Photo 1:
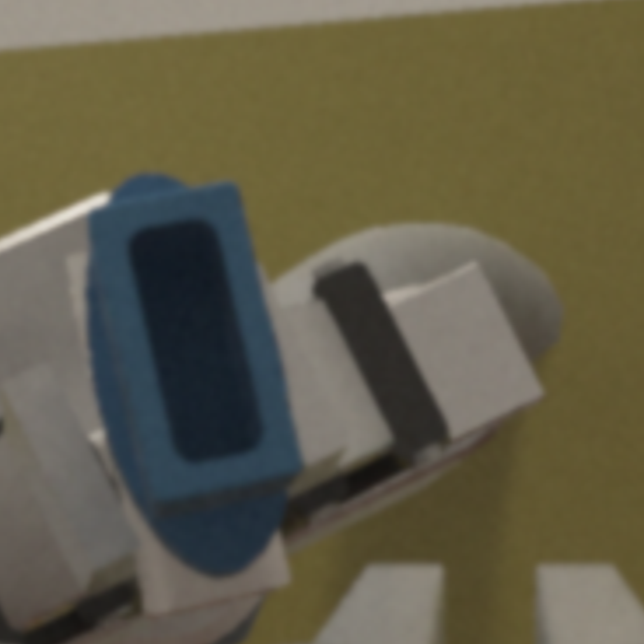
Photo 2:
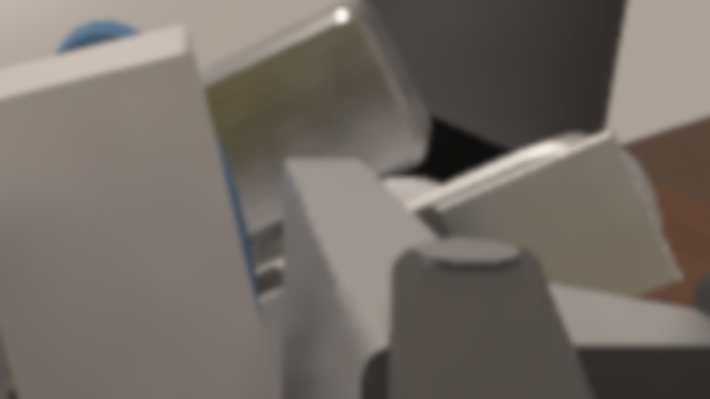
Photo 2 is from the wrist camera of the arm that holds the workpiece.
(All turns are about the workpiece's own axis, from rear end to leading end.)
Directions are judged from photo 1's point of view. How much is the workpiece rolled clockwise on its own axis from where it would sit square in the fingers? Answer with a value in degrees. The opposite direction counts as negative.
13.7

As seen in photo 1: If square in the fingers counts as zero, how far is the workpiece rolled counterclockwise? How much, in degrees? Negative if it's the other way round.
-13.7

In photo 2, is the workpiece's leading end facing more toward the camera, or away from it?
Away

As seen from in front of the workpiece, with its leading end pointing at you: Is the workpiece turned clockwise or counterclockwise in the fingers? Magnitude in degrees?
Clockwise, 13.7 deg

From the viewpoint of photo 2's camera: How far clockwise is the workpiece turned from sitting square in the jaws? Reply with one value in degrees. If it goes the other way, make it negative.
-13.7
